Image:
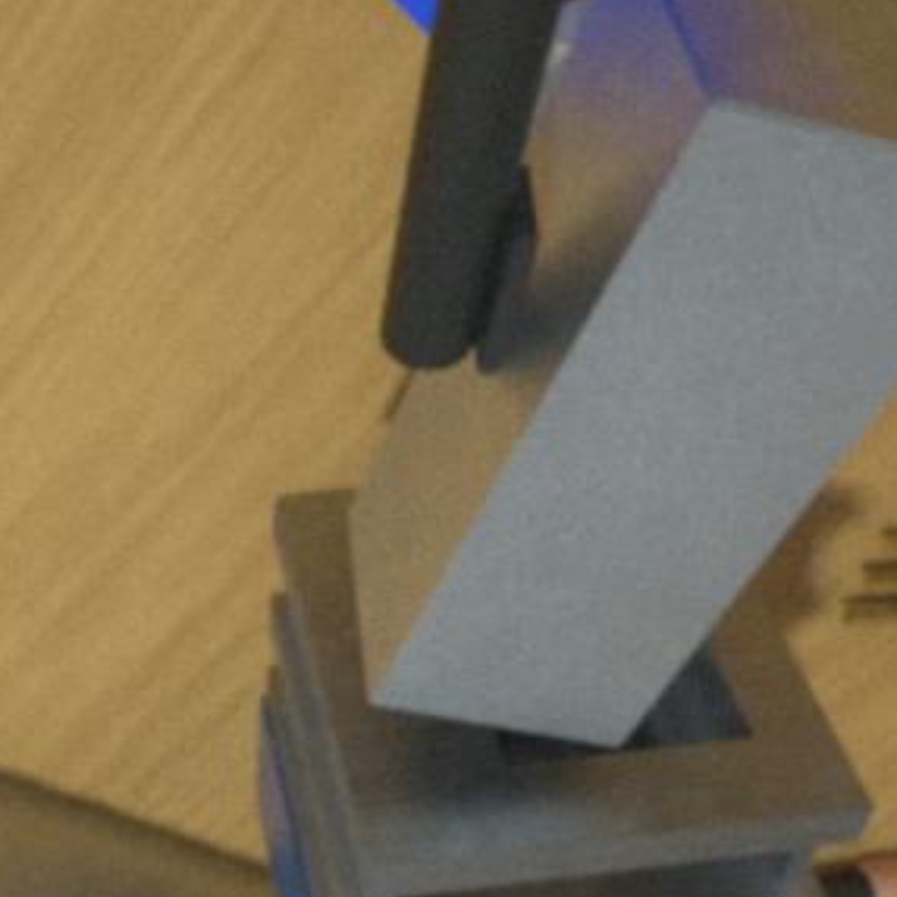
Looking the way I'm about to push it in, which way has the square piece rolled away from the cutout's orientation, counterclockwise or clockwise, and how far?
Clockwise, 7°.

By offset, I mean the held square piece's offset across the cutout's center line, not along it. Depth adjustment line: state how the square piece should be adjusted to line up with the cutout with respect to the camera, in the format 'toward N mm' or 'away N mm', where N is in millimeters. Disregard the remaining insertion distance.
away 10 mm

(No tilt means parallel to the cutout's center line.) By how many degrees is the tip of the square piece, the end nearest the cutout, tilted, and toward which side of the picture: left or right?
16° to the left

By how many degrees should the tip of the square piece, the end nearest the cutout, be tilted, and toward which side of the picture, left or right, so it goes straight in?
16° to the right

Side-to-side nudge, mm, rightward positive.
15 mm

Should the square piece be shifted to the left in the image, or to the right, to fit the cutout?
It should be shifted to the right.
